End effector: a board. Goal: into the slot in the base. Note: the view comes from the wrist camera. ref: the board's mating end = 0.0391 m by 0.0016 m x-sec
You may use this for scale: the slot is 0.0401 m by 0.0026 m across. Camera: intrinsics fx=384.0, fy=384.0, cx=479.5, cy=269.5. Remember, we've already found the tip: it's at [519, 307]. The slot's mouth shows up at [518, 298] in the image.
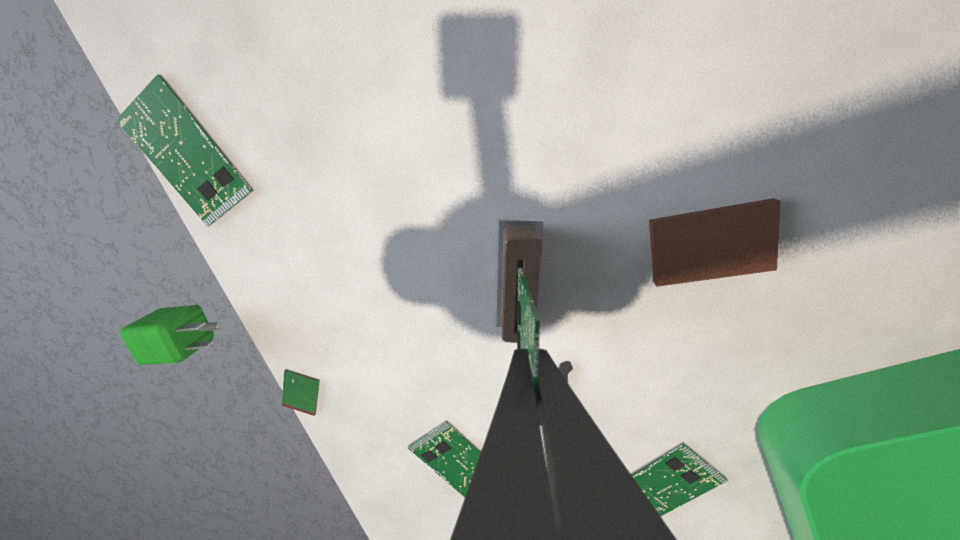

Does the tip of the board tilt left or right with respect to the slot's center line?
left
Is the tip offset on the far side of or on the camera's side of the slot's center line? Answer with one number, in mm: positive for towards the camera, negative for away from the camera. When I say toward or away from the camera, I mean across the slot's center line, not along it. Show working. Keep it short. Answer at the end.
Tip at [519, 307], slot at [518, 298]
Gap along the axis ≈ 6.1 mm
Pushed straight in, it lands at [518, 301]
Its miss has a component of 3.1 px away from the camera
Scale that way ≈ 1.82 px/mm
Offset = 3.1 / 1.82 = 1.7 mm
Final answer: -1.7
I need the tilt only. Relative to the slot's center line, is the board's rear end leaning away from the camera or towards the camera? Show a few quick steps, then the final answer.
If it were straight, the board would be seen about 29° from end-on
It's seen about 20° from end-on
Its rear end leans 29 - 20 = 9° towards the camera, so its tip points away from the camera
Final answer: towards
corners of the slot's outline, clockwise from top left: [517, 260], [523, 260], [519, 334], [514, 333]
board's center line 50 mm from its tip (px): [530, 355]
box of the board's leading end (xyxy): [517, 268, 521, 345]
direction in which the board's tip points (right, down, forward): [0.03, -0.23, 0.97]
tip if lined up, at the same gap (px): [519, 304]
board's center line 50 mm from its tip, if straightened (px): [528, 375]
